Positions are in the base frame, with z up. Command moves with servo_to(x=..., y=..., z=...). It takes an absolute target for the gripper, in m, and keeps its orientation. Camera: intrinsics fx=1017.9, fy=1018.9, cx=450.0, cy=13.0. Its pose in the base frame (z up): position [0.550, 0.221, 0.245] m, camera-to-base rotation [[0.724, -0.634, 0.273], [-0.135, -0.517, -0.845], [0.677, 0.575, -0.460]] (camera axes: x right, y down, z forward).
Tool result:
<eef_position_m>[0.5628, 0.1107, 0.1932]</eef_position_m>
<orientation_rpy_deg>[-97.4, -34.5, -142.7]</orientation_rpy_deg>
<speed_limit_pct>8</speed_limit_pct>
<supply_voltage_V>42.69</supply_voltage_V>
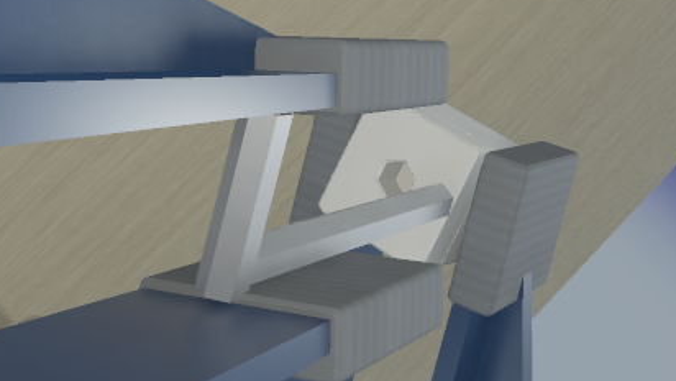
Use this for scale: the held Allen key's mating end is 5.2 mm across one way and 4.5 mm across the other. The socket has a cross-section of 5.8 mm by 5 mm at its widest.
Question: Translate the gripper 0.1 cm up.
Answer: servo_to(x=0.5628, y=0.1107, z=0.1942)

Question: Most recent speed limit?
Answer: 8%
